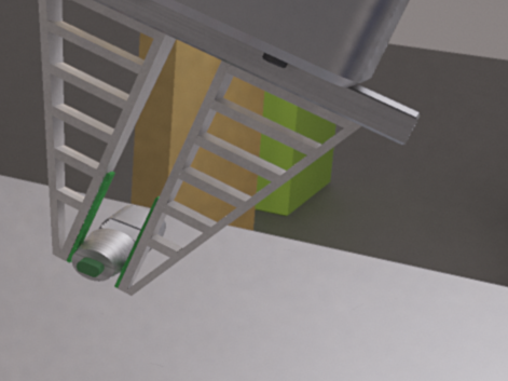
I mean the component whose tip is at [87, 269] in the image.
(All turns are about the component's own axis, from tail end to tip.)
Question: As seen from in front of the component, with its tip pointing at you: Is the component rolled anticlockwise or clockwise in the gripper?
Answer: Anticlockwise

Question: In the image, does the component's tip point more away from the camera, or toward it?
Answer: Toward
